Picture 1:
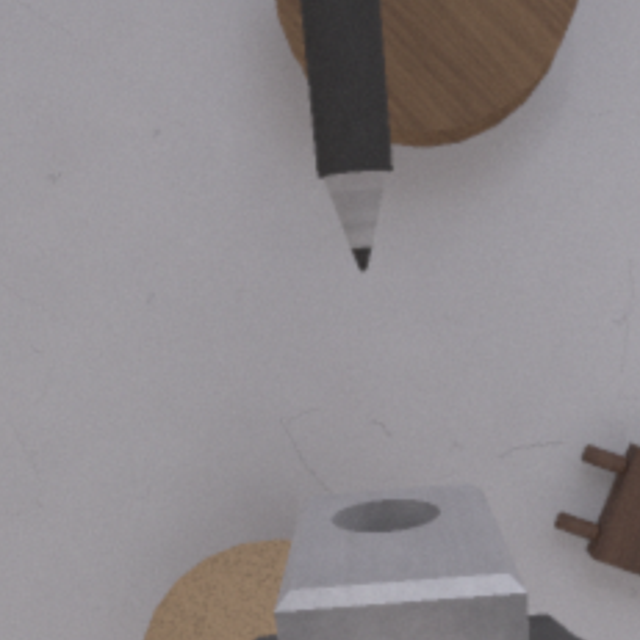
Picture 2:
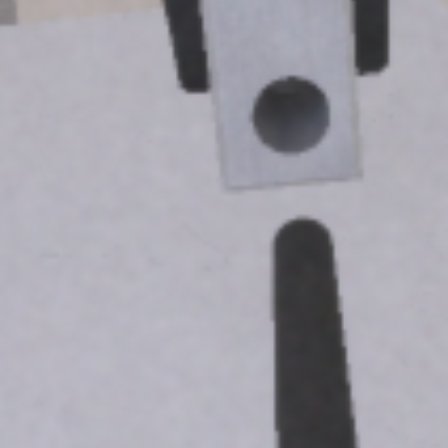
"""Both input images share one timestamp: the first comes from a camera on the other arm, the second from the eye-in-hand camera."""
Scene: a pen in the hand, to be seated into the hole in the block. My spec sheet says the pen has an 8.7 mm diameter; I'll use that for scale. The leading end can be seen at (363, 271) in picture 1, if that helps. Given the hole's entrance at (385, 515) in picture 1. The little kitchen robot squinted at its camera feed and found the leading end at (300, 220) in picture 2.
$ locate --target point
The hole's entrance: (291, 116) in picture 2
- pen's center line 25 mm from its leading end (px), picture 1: (343, 38)
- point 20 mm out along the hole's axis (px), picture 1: (371, 346)
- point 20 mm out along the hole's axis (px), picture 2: (293, 153)
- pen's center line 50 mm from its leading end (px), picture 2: (311, 367)
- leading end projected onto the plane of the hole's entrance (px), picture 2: (296, 161)
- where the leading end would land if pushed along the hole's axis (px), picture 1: (382, 497)
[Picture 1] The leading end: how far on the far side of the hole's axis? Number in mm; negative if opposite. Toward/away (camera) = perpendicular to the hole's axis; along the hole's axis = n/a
7.7
